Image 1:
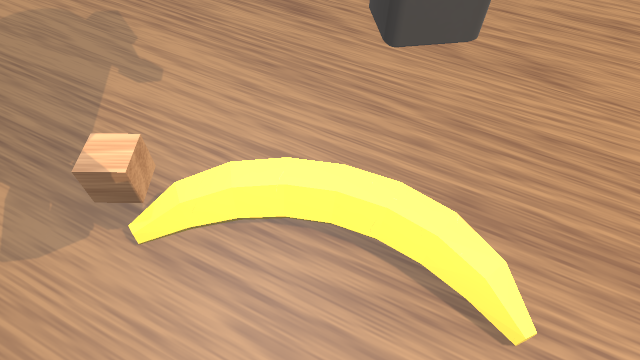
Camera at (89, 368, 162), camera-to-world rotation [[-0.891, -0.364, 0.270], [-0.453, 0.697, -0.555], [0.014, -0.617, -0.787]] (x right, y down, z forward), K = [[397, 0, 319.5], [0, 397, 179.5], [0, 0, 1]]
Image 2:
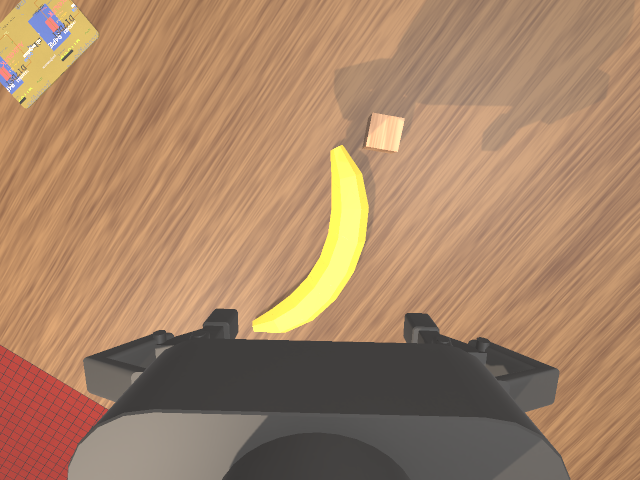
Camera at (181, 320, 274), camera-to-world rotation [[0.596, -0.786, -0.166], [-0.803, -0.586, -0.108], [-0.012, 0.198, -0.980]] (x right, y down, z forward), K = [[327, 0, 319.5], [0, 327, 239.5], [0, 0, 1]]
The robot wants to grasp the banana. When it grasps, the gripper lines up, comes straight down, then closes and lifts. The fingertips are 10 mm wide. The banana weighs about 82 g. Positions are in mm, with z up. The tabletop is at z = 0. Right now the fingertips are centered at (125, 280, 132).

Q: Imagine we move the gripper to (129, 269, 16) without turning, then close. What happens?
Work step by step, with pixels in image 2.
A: Open fingertips: (288, 263) and (383, 265)
Their height above the table: 16 mm
Way in: clear.
The fingers overlap it by 11 mm from their tips.
They meet a corner or a slope.
That's too steep for friction to hold.
Answer: It slips out of the fingers as they lift.

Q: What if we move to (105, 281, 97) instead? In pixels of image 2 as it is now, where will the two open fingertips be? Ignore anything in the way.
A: (234, 319) and (366, 322)

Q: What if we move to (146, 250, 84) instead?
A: (319, 288) and (445, 291)
